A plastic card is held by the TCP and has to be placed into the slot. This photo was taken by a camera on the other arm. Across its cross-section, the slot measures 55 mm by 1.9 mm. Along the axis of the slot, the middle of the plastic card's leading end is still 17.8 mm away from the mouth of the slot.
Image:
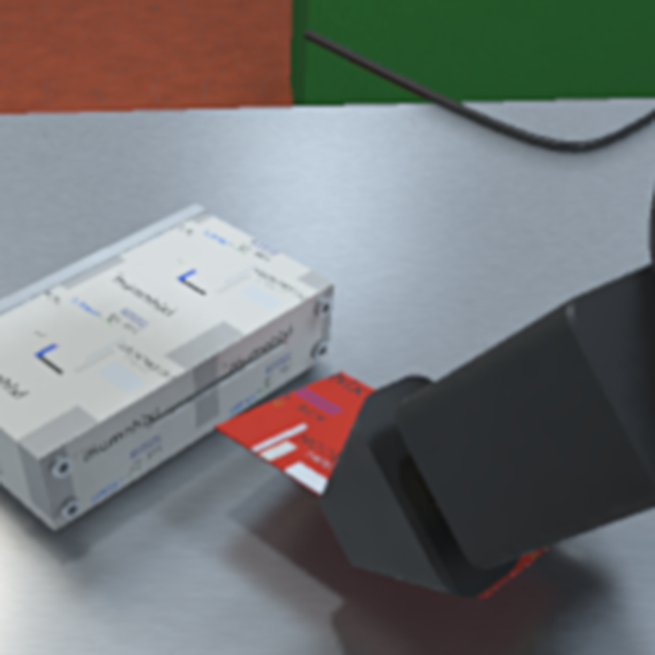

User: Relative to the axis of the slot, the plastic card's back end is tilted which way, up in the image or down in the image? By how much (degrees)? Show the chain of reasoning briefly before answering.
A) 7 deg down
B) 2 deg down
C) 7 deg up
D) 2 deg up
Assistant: Leading end at [281, 397]
50 mm back along its center line: [422, 480]
If it were straight, that would be at [419, 487]
The difference has a component of 7.6 px up in the image
At about 3.93 px/mm, that's 7.6 / 3.93 = 1.9 mm
Its back end leans asin(1.9 / 50) = 2° that way, so its leading end points down in the image
=> D

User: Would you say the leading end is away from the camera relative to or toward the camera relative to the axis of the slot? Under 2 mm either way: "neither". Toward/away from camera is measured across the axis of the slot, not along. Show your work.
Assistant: Leading end at [281, 397], slot at [218, 382]
Gap along the axis ≈ 17.8 mm
Pushed straight in, it lands at [237, 369]
Its miss has a component of 8.9 px away from the camera
Scale that way ≈ 1.98 px/mm
Offset = 8.9 / 1.98 = 4.5 mm
=> away

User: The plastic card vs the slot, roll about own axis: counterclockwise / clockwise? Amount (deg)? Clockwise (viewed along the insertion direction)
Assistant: 12 deg clockwise
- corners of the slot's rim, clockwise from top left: [147, 423], [284, 339], [284, 345], [148, 429]
